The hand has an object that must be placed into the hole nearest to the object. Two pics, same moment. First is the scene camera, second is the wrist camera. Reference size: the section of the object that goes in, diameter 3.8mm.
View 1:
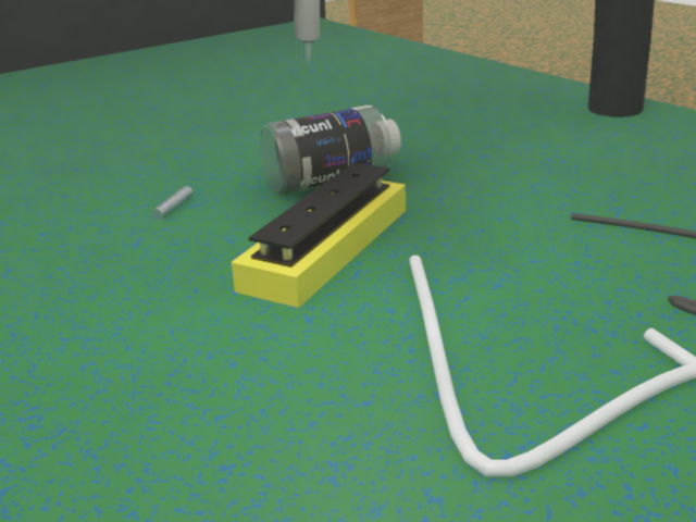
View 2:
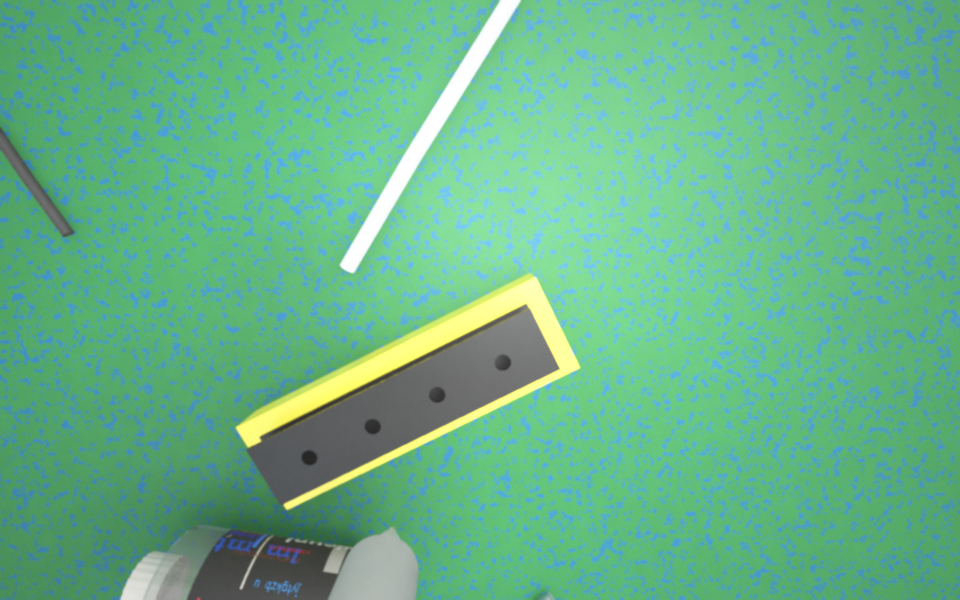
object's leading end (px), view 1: (307, 67)
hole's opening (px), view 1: (311, 208)
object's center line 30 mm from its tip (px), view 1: (307, 8)
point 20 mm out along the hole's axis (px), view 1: (309, 173)
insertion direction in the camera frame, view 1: [0.04, 0.89, 0.46]
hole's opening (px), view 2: (437, 394)
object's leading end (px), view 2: (392, 527)
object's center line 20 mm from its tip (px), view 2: (377, 584)
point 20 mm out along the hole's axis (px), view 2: (432, 417)
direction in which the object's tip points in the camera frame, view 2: [-0.07, 0.05, 1.00]
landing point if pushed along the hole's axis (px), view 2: (429, 393)
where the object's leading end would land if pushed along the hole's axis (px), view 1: (316, 207)
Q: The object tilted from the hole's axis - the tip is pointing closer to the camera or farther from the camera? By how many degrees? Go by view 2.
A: farther, 12°
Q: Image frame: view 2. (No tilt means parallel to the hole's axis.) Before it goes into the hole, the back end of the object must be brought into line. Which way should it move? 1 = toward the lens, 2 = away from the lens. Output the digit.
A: 2
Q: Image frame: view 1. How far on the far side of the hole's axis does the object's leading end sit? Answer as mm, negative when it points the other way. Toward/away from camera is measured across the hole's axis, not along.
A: 1
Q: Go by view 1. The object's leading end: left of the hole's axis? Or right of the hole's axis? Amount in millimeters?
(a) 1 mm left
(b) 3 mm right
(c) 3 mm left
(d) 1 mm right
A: b
